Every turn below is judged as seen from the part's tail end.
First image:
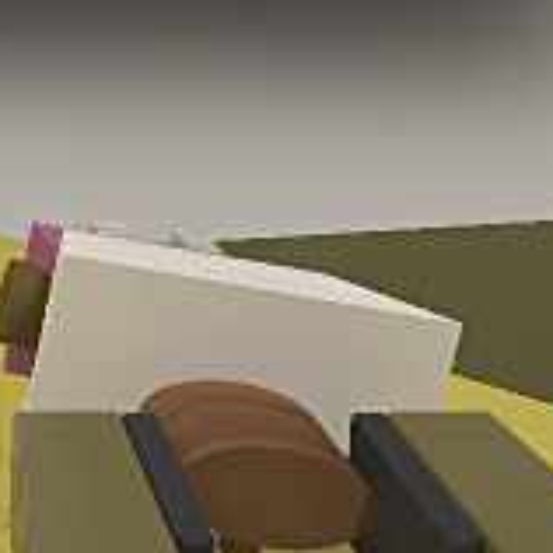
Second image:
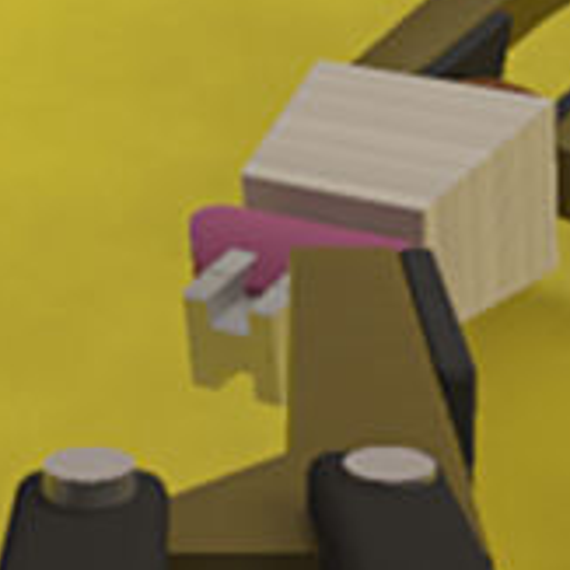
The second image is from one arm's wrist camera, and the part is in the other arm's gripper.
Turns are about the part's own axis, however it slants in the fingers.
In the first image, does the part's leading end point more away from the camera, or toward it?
Away

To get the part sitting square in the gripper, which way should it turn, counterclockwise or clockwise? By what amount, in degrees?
Counterclockwise, 10°
